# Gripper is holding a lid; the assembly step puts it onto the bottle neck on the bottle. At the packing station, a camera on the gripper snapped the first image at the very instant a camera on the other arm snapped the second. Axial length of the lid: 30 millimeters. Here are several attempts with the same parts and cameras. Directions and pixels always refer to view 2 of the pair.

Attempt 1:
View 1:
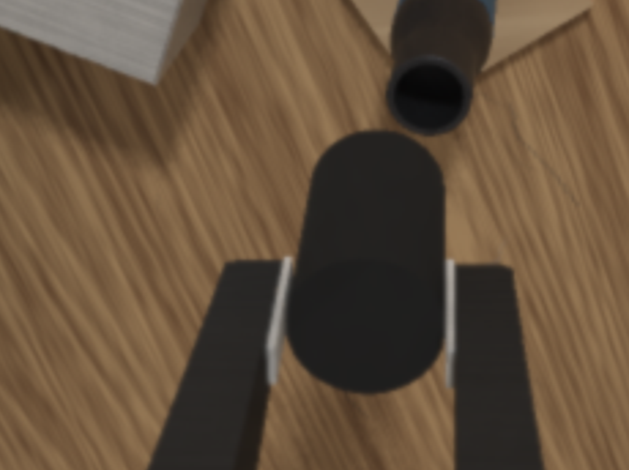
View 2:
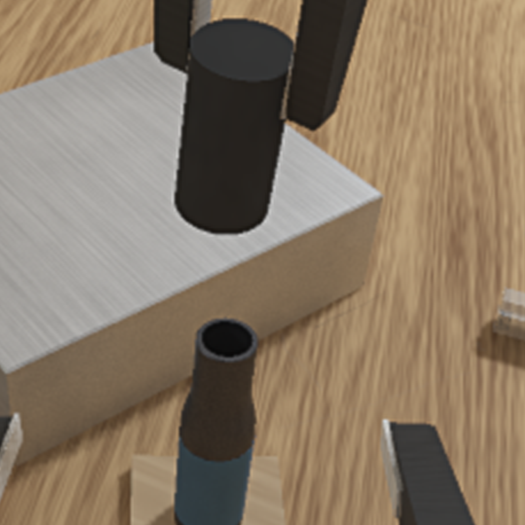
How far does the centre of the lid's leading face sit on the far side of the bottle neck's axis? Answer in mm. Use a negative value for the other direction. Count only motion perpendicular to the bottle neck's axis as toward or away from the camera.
2
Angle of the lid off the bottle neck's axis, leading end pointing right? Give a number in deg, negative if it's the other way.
-3

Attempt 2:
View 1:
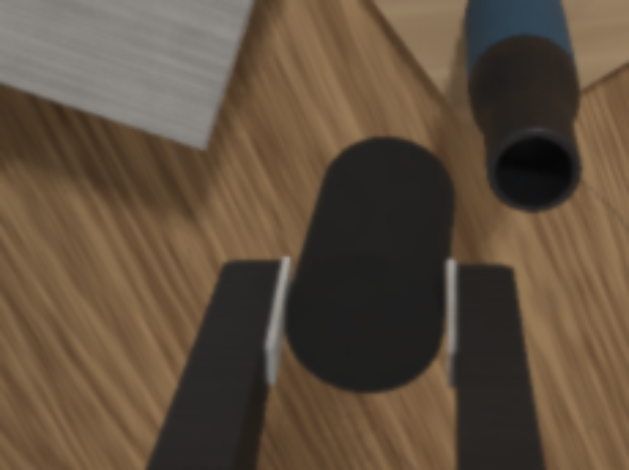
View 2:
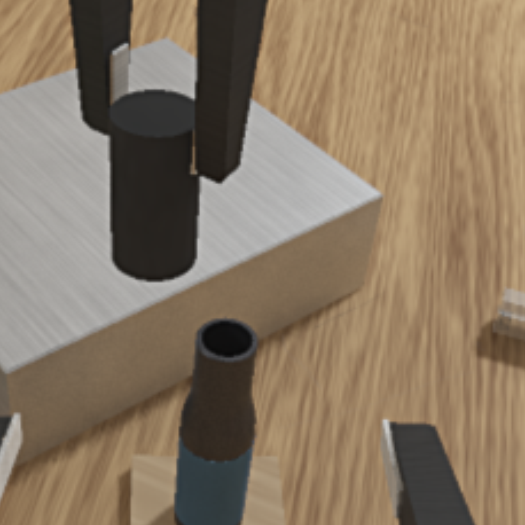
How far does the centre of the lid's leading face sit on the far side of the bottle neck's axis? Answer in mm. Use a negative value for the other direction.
10
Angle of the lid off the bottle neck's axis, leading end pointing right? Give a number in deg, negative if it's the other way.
1

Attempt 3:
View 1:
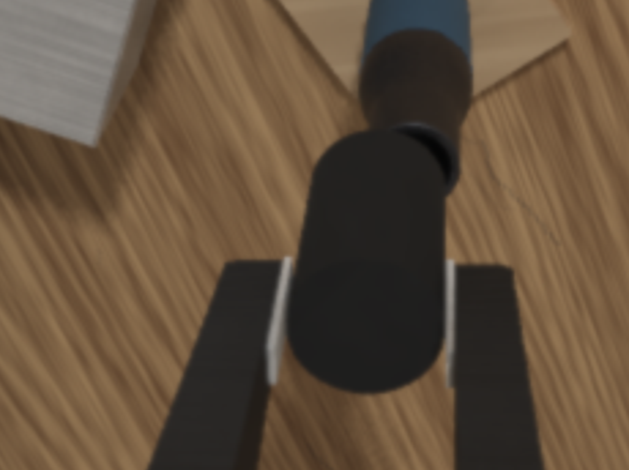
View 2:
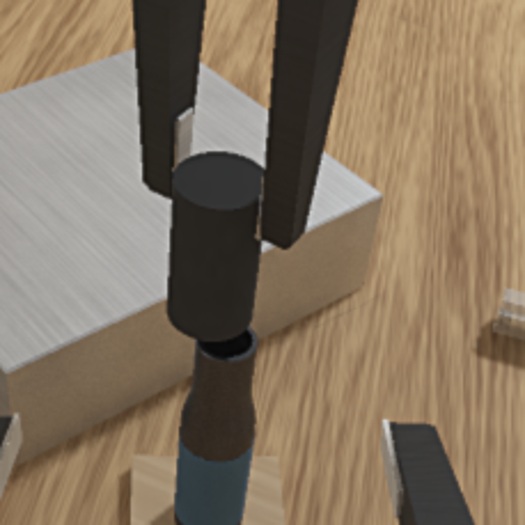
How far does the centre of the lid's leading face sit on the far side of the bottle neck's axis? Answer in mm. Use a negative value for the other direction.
2
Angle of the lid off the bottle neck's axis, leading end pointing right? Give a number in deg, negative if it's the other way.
0
